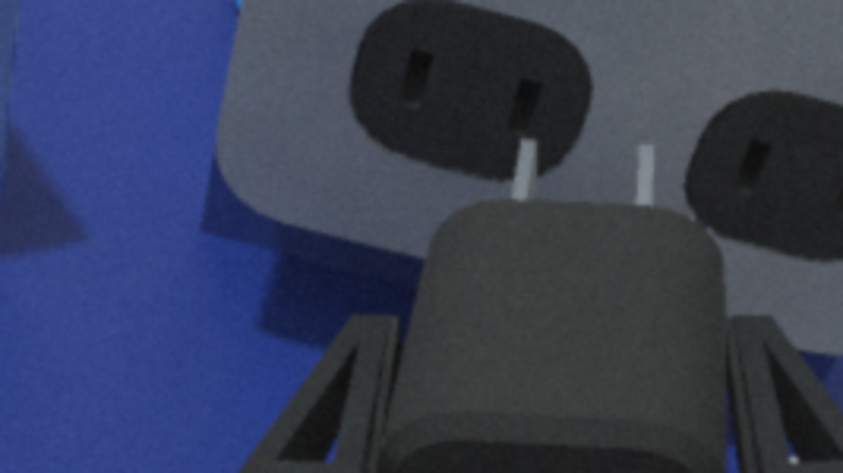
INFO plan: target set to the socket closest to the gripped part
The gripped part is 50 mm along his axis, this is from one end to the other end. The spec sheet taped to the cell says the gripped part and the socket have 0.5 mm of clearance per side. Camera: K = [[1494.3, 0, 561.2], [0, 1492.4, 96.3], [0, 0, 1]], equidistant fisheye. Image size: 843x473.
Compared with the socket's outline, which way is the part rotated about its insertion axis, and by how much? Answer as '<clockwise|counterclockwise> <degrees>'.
counterclockwise 16.0

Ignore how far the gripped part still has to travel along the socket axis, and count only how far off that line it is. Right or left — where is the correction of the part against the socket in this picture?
Left

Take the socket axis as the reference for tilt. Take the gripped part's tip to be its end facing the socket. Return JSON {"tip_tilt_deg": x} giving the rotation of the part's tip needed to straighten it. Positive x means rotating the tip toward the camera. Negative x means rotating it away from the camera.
{"tip_tilt_deg": -2.6}

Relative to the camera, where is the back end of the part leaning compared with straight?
Away from the camera

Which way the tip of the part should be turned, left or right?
It should be turned to the left.

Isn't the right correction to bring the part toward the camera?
Yes

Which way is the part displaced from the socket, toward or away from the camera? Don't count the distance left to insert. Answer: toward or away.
away
